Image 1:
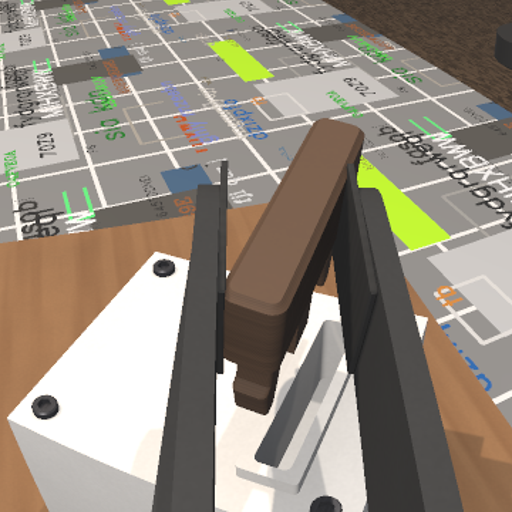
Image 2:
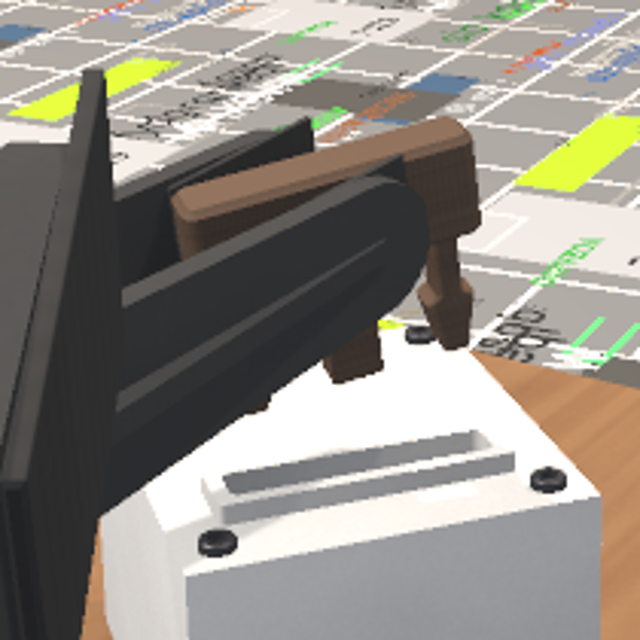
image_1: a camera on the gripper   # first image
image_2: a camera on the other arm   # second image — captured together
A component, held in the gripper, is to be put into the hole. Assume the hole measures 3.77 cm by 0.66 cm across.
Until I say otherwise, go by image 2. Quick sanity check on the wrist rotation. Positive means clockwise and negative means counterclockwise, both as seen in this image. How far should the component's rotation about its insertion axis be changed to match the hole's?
2°
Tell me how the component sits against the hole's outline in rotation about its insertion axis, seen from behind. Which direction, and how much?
Counterclockwise, 2 degrees
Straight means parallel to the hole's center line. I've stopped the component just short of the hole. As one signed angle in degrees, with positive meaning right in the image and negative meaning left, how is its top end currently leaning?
-6°
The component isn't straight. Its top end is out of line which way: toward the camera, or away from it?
toward
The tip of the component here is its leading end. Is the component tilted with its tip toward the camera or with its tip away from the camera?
It's tilted 10° with its tip away from the camera.
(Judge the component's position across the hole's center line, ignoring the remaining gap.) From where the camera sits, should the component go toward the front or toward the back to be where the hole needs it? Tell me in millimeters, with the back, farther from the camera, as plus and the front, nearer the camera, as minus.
-5.2 mm
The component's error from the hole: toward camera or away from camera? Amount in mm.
Away from camera, 5.2 mm.
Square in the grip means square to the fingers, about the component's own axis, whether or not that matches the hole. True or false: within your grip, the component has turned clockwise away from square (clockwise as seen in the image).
True
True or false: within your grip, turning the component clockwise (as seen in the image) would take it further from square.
True
